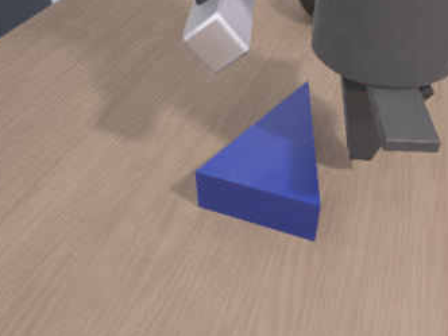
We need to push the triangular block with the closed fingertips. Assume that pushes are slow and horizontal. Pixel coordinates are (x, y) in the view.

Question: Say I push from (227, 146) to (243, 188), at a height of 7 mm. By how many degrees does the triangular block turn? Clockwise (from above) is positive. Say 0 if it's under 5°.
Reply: -30
